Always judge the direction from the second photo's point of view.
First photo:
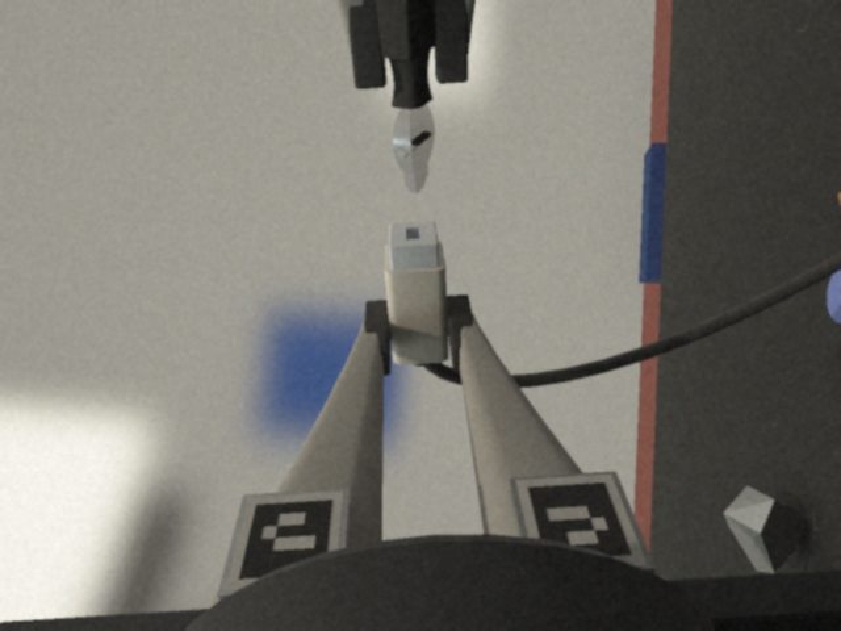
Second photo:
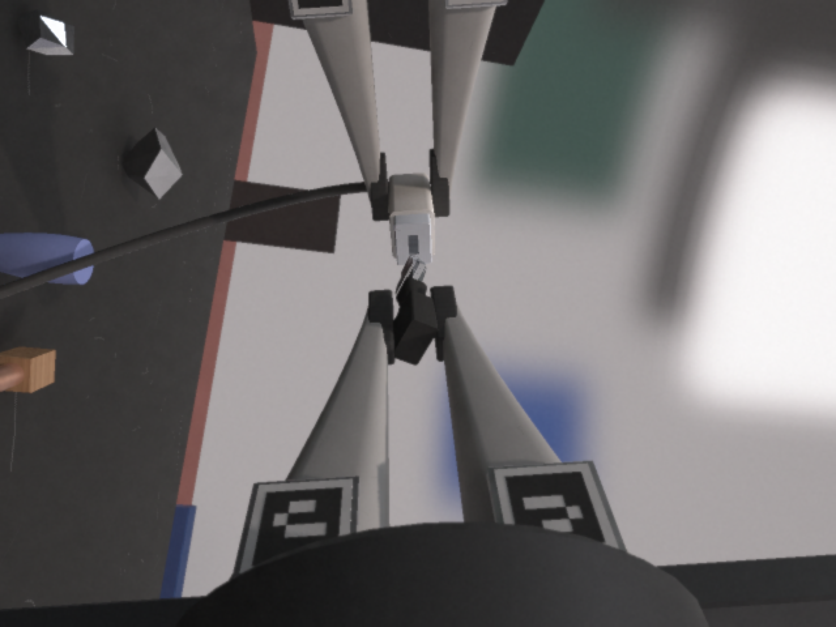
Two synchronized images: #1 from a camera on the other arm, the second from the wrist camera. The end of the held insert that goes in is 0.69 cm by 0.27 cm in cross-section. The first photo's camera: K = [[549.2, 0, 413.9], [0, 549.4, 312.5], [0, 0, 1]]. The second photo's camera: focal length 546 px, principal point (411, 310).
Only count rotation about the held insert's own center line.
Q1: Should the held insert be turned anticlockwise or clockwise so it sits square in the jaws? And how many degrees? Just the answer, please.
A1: Anticlockwise, 29°
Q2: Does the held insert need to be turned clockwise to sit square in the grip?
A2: No
